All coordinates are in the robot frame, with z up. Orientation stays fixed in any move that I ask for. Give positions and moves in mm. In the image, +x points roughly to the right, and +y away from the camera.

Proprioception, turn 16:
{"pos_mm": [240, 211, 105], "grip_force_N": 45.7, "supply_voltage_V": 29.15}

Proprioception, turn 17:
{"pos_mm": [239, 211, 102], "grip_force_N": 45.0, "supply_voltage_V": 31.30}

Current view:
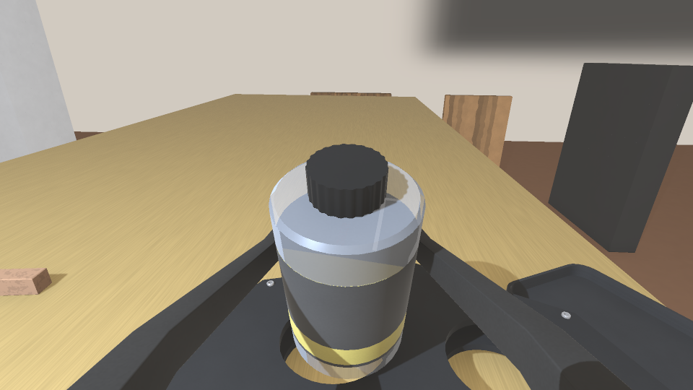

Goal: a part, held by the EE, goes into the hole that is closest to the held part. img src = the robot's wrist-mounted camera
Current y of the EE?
211

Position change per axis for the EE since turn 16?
[-1, 0, -3]

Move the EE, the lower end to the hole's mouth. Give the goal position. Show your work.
Now at [239, 211, 102]
Move by [-7, 2, -11]
x: 239 - 7 = 232
y: 211 + 2 = 213
z: 102 - 11 = 91
Answer: [232, 213, 91]
